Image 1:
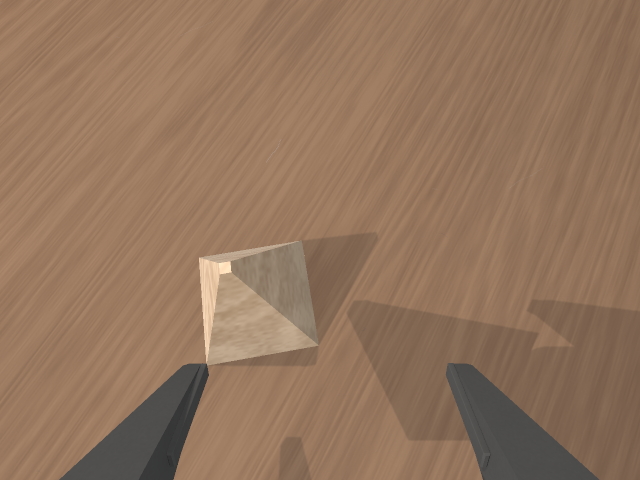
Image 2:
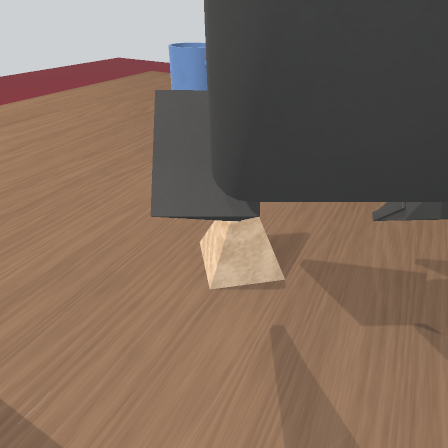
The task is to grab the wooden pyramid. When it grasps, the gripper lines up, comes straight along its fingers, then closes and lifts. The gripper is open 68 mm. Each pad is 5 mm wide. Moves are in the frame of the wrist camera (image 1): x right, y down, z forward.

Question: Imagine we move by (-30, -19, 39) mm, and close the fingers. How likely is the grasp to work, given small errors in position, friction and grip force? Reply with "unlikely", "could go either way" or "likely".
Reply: likely

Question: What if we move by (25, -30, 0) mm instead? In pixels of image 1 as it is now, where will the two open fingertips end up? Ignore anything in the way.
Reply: (294, 265) and (533, 264)

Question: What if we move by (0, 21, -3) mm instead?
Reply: (205, 446) and (449, 446)

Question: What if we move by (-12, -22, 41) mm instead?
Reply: (208, 279) and (381, 278)
